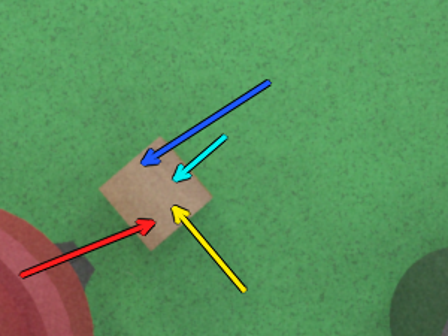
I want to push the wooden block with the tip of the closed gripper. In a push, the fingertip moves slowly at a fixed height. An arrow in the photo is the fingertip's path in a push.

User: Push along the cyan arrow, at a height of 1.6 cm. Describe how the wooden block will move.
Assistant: It slides along with almost no turn.
